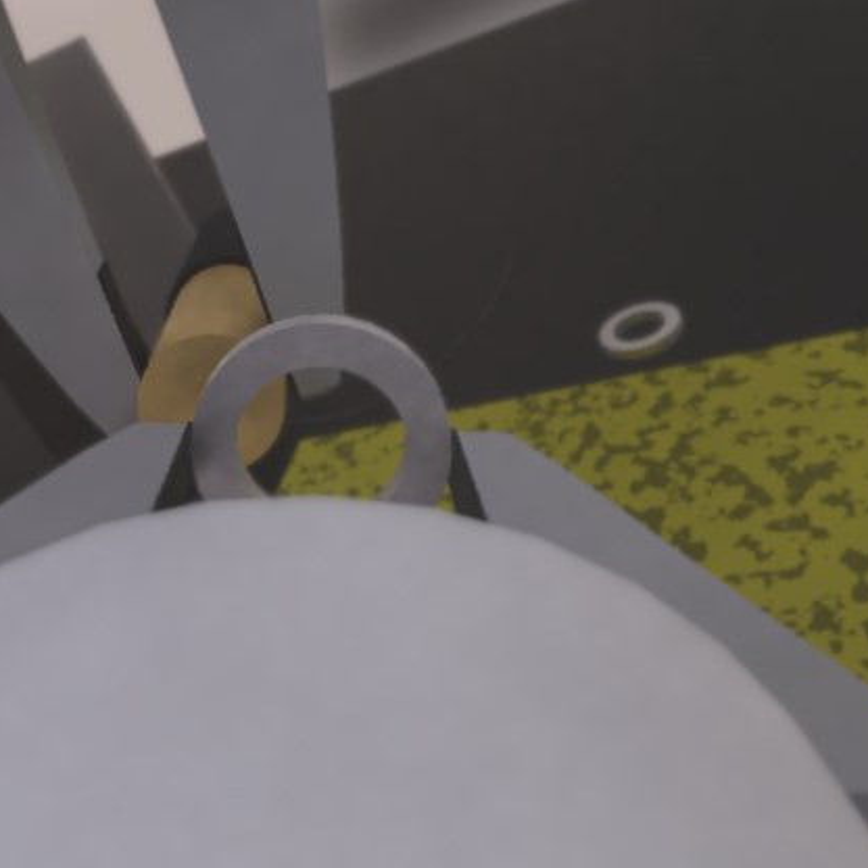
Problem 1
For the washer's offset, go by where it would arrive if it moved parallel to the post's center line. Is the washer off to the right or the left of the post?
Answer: It's off to the right.

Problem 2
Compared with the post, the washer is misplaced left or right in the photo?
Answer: Right

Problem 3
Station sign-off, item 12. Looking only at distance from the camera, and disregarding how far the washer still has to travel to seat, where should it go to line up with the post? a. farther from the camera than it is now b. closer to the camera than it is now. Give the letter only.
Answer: a

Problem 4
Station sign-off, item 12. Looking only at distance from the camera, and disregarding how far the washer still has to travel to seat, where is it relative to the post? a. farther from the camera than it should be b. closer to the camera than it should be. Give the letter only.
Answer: b

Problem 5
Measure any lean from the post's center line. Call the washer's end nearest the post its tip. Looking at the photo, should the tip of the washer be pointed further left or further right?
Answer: It should be pointed further left.

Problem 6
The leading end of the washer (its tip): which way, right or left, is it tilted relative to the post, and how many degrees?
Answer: Right, 3°

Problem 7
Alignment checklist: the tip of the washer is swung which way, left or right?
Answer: right
